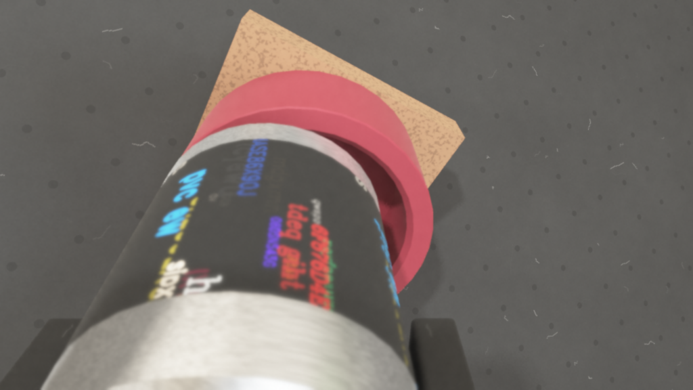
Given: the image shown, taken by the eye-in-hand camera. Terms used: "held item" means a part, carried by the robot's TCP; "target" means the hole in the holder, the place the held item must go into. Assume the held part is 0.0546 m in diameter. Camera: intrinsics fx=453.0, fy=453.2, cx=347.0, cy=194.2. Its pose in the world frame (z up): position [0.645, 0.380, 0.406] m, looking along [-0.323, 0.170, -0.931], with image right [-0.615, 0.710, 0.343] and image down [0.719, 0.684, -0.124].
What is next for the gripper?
Move the part 7.6 mm right and 7.0 mm farther from the camera. Then slide it straight in.
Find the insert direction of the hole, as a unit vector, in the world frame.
[-0.64, -0.23, -0.73]
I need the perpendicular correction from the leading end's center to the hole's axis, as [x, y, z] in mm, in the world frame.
[-0.2, 9.9, -2.9]
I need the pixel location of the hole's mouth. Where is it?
(300, 234)
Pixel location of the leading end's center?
(272, 219)
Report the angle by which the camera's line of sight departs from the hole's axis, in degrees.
37
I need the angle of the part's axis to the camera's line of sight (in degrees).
35
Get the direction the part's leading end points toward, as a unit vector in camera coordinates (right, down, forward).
[-0.05, -0.52, 0.85]
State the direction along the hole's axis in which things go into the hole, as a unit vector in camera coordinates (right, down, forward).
[-0.02, -0.53, 0.85]
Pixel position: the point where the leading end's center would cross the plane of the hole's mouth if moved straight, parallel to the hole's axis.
(275, 209)
